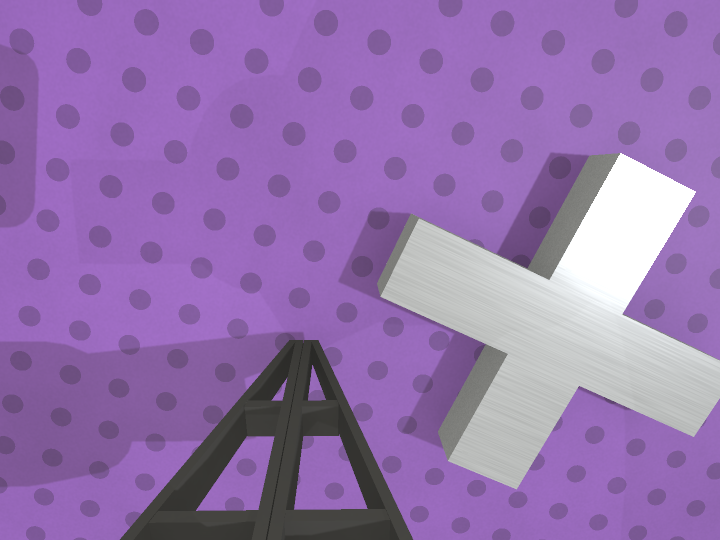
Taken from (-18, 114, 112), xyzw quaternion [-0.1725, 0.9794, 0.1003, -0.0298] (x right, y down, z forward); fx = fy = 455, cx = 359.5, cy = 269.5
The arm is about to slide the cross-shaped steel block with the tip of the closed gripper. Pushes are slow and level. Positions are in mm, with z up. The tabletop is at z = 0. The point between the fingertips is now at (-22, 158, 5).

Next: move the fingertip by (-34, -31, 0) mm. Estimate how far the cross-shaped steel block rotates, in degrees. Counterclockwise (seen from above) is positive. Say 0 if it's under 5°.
-19
